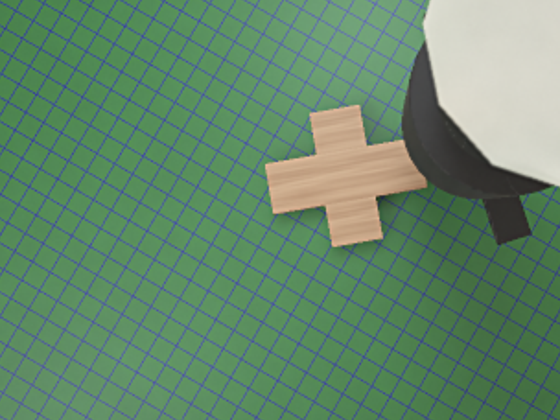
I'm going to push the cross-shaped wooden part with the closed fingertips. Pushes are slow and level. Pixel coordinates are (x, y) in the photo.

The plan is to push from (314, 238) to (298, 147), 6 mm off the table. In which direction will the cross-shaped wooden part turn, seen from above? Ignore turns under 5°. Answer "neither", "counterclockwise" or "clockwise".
clockwise
